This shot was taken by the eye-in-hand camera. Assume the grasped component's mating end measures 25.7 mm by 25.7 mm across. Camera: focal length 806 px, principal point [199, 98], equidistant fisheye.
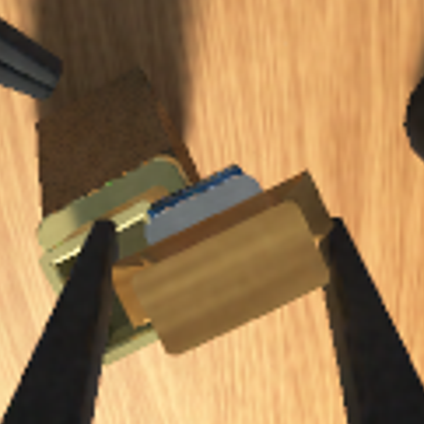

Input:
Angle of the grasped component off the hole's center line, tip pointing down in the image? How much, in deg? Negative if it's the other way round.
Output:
1

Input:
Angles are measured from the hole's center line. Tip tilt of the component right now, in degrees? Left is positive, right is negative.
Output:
+3°

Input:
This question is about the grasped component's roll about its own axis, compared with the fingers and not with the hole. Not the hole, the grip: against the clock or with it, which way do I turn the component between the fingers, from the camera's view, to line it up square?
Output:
with

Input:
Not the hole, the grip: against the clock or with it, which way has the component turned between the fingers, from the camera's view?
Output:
against

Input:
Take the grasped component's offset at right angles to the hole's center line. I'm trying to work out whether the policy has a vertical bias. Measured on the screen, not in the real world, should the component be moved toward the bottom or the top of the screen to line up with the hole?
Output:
Bottom

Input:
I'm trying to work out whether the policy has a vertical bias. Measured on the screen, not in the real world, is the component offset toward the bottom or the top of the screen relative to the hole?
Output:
Top
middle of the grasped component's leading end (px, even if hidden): [212, 224]
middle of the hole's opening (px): [123, 286]
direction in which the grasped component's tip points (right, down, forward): [-0.02, 0.04, 1.00]
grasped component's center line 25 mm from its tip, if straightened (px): [211, 236]
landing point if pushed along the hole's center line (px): [212, 223]
